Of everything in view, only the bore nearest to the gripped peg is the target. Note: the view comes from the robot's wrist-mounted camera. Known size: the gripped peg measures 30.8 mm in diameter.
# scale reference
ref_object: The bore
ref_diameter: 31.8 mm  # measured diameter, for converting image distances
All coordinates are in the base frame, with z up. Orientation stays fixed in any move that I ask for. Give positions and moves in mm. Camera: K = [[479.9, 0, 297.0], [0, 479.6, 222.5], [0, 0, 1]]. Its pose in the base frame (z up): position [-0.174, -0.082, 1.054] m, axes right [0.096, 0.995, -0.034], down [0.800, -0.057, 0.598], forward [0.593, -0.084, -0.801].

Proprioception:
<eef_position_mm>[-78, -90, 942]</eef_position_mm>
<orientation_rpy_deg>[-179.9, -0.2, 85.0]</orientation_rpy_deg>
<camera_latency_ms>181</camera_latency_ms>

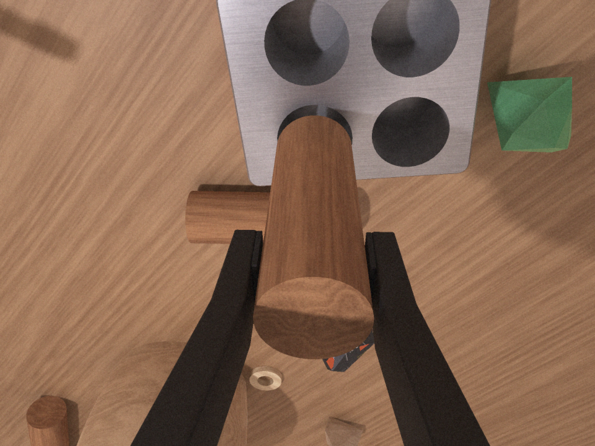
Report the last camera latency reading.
181 ms

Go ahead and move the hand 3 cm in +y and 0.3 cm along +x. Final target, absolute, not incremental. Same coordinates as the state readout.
[-75, -60, 942]

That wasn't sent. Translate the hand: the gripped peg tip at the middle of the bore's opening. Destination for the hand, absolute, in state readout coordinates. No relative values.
[-78, -90, 933]
